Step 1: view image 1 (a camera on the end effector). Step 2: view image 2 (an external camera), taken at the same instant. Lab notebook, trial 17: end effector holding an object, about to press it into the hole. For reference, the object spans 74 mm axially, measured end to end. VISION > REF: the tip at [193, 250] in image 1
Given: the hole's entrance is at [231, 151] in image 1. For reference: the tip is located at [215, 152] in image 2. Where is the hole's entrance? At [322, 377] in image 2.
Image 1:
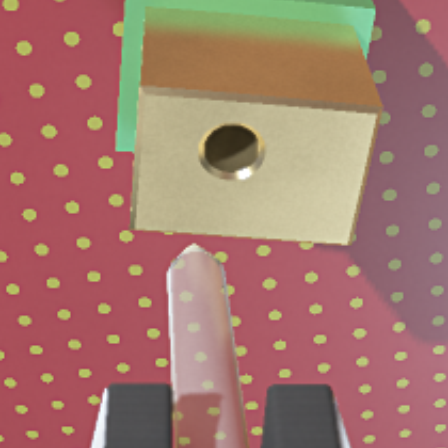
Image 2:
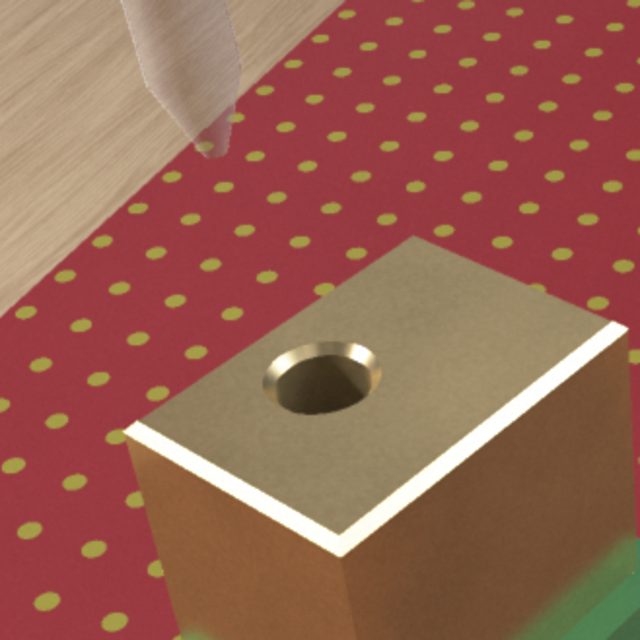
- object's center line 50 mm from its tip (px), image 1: [211, 434]
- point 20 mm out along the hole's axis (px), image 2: [296, 236]

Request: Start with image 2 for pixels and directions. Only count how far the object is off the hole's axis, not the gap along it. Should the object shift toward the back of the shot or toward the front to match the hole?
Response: Toward the back

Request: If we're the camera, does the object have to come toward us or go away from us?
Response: away from us

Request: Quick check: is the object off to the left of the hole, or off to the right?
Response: It's off to the left.

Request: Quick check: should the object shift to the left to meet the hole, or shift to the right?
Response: It should shift to the right.
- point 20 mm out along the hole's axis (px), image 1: [236, 206]

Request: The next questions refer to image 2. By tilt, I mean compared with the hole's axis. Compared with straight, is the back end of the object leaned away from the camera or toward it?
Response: Away from the camera

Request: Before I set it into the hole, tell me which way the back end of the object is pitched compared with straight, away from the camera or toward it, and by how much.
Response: Away from the camera by 6.5°
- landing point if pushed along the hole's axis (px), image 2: [270, 413]
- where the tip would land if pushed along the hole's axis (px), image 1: [191, 148]
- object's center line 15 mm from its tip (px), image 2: [178, 15]

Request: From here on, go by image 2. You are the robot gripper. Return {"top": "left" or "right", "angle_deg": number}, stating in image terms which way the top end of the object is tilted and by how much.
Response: {"top": "left", "angle_deg": 3.4}

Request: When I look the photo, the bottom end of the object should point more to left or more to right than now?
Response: left

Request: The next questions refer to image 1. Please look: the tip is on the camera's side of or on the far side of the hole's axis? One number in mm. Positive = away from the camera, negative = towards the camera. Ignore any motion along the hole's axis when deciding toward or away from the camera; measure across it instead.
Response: -1.3

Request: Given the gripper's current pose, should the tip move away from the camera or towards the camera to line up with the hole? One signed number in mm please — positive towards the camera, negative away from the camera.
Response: -1.3
